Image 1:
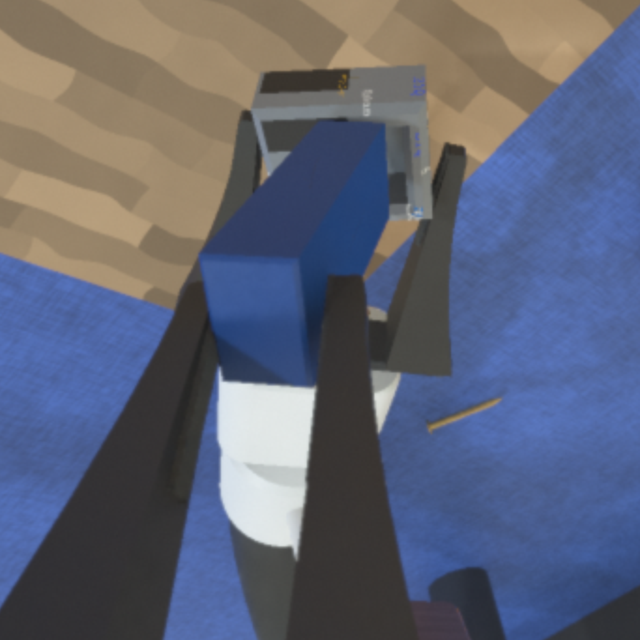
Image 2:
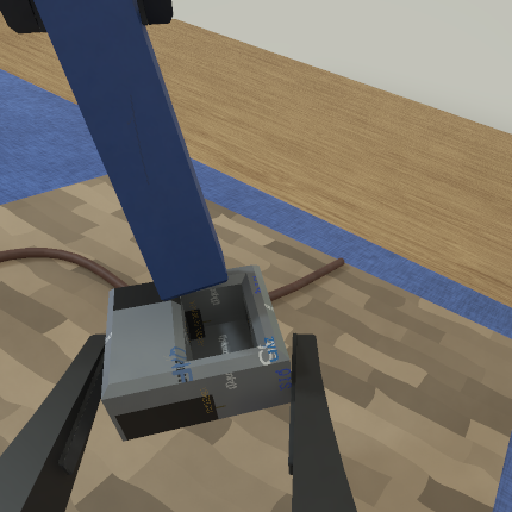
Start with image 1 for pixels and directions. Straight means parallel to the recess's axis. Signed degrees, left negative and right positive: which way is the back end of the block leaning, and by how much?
-11°
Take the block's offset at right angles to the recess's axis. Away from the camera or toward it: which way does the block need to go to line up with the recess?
away
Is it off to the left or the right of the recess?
left
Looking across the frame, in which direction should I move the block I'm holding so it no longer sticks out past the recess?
To the right.
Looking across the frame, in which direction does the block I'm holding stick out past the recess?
To the left.
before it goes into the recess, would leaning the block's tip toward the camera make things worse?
no
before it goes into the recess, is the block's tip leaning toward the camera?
no
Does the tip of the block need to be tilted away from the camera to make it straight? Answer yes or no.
no
